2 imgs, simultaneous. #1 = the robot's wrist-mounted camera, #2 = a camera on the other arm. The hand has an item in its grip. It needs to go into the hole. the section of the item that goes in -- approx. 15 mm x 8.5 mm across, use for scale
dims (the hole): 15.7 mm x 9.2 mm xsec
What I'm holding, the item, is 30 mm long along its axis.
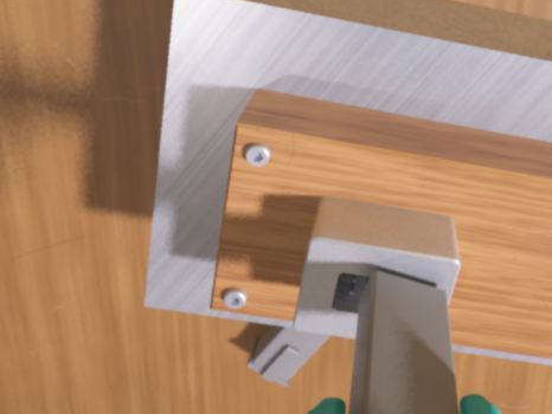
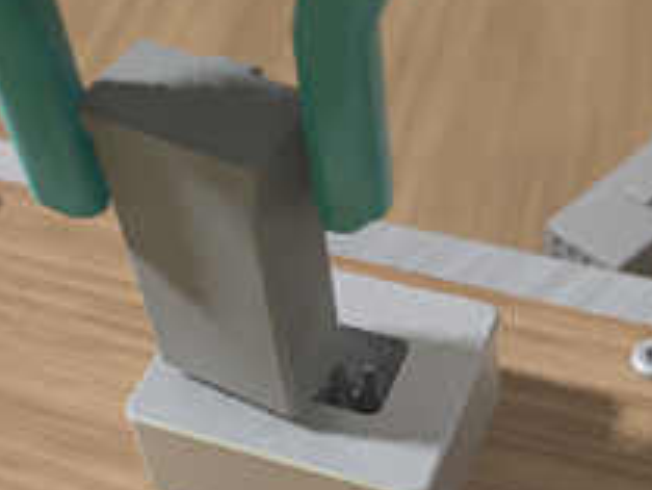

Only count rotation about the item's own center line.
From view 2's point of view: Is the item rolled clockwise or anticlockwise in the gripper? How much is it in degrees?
clockwise, 21°
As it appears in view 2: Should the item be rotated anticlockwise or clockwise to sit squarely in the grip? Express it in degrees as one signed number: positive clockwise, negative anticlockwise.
-21
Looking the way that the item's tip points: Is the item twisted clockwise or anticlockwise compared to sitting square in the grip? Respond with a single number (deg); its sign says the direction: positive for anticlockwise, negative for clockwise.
-21
